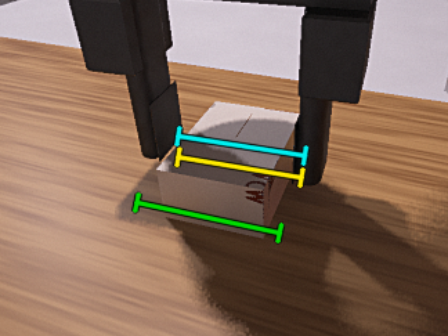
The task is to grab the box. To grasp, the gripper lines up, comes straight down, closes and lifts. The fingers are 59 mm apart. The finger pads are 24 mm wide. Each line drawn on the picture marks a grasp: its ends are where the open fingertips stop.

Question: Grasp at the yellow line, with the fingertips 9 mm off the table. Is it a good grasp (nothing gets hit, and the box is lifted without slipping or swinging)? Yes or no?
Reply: Yes
